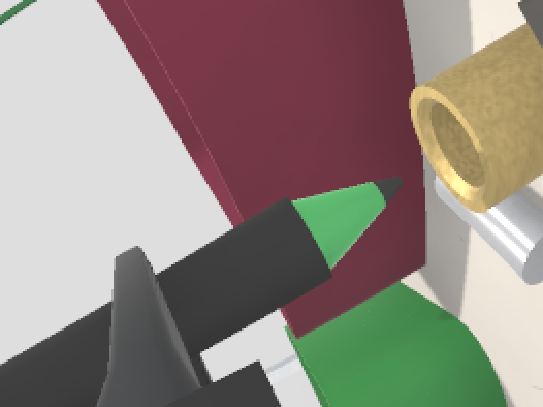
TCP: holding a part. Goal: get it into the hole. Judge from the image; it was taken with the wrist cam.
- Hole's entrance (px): (450, 150)
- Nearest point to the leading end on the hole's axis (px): (400, 180)
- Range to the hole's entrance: 11.4 cm
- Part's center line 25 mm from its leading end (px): (284, 251)
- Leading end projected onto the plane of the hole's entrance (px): (450, 149)
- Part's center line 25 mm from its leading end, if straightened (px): (282, 248)

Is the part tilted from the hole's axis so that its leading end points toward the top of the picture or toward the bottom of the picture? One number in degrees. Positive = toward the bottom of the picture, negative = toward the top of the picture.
-1

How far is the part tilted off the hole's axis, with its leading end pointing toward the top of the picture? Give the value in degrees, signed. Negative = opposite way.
1

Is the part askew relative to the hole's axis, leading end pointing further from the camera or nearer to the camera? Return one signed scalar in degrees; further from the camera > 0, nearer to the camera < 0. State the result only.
-3

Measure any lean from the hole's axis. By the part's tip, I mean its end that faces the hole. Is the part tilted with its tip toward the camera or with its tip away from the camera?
It's tilted 3° with its tip toward the camera.
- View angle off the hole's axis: 66°
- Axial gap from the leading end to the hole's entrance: 12 mm
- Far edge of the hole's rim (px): (436, 158)
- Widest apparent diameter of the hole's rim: 95 px
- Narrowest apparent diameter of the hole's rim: 35 px
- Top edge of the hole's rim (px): (426, 109)
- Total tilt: 3°
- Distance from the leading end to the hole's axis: 0 mm
